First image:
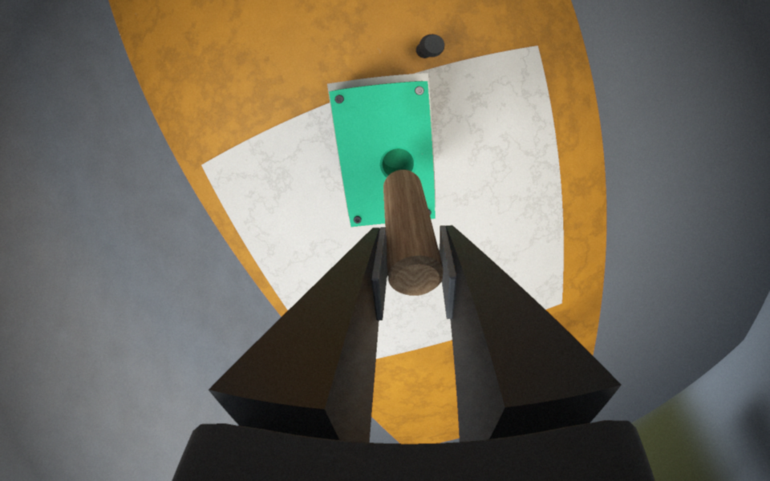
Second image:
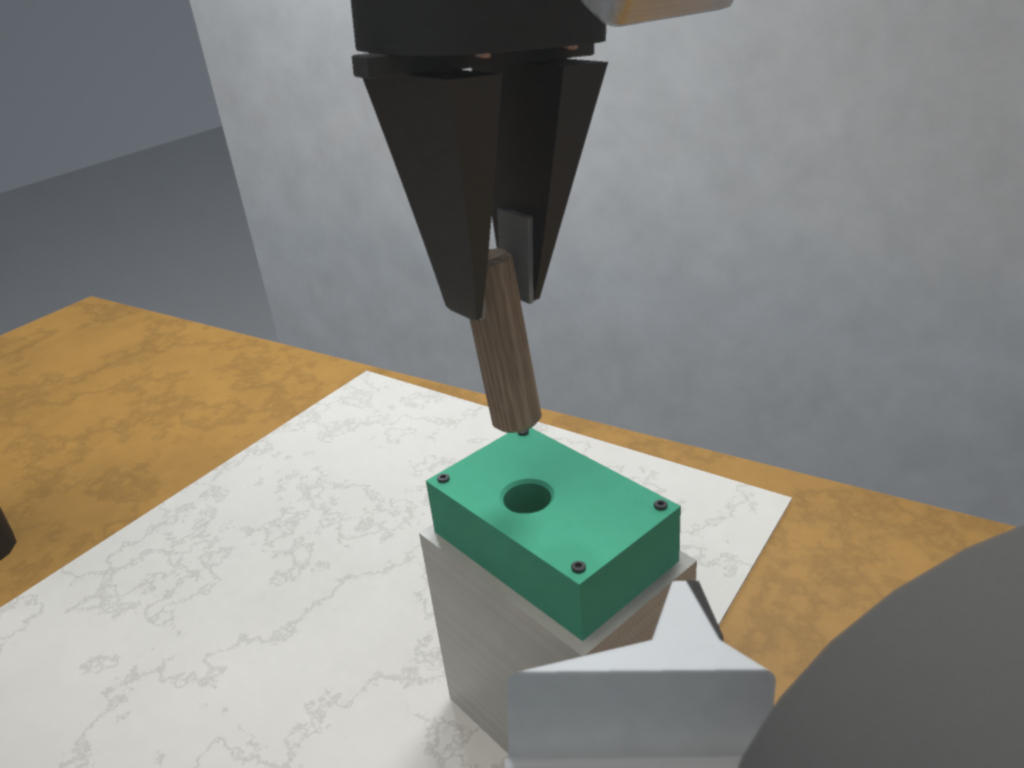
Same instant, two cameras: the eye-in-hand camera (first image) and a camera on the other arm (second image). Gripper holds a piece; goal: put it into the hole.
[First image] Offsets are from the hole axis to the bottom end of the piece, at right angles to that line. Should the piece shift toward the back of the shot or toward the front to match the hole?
Toward the front
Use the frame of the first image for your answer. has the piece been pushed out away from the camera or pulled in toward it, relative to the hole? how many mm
pushed out away from the camera, 1 mm
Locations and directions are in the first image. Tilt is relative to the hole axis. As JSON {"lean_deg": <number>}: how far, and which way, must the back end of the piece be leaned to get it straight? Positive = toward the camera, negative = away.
{"lean_deg": 8.6}
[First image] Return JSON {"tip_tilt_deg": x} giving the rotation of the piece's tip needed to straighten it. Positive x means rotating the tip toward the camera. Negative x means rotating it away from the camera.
{"tip_tilt_deg": -8.6}
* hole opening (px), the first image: (398, 164)
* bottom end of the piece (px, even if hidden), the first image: (402, 185)
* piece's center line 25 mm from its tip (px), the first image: (406, 212)
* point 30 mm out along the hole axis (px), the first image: (401, 179)
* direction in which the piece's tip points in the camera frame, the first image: [-0.03, -0.62, 0.78]
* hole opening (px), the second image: (526, 495)
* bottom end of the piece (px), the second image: (517, 423)
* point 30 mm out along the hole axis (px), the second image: (521, 434)
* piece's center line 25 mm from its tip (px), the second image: (505, 364)
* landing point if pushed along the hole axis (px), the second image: (524, 493)
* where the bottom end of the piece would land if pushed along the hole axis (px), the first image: (398, 166)
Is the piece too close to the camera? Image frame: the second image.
No.
